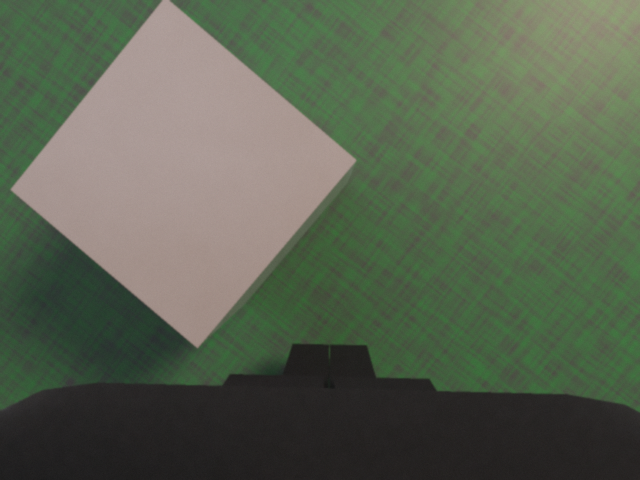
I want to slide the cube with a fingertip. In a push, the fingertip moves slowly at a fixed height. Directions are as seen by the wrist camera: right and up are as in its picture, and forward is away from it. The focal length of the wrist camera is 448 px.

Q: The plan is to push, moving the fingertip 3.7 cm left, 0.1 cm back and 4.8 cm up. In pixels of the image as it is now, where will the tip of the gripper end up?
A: [204, 215]

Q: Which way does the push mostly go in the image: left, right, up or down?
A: up

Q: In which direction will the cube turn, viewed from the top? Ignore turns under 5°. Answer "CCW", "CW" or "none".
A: CW

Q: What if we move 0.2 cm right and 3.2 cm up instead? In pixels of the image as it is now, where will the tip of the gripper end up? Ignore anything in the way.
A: [335, 270]
